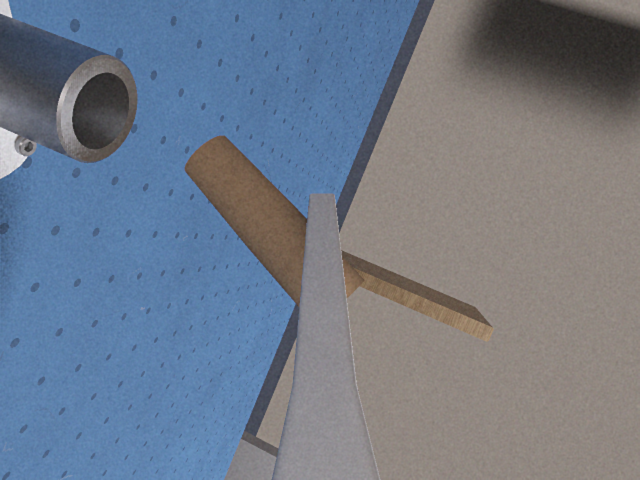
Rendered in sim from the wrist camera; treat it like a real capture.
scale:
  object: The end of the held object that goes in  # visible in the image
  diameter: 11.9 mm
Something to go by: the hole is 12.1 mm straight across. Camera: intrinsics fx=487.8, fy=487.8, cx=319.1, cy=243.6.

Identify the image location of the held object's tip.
[206, 154]
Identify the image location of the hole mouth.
[102, 112]
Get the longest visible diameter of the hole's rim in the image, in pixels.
78 px
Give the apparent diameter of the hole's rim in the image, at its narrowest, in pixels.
54 px
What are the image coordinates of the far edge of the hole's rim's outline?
[125, 121]
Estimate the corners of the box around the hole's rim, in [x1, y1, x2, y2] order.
[72, 72, 129, 149]
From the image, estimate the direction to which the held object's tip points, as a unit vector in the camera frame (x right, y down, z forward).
[-0.67, -0.74, 0.06]
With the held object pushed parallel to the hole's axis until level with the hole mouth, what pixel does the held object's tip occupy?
[167, 139]
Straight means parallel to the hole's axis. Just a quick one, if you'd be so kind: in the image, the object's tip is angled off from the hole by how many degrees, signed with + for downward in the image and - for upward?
-25°
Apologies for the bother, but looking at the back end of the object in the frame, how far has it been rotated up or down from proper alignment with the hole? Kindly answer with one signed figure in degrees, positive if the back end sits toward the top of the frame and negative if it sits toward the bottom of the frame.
-25°
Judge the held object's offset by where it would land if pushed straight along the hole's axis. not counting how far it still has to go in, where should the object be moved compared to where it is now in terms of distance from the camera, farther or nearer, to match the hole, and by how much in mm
nearer, 19.8 mm
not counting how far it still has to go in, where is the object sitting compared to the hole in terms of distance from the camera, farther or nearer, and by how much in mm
farther, 19.8 mm
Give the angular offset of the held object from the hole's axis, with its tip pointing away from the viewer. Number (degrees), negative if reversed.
-5
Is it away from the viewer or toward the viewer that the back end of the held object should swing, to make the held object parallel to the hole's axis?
toward
